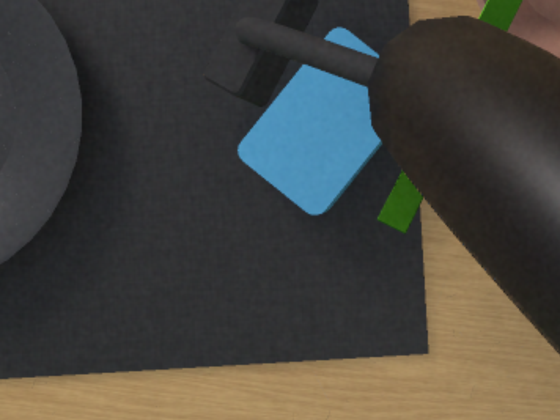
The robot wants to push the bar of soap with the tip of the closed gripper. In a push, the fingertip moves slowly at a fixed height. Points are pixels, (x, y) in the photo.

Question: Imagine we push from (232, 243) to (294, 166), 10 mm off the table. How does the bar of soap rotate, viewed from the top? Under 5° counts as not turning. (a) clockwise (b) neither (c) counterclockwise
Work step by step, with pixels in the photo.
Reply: In the photo, it goes mostly up.
The center of mass is at (329, 121).
The push's line passes through the center of mass.
Pushing up, through the center of mass, slides it with almost no turn.
Answer: b
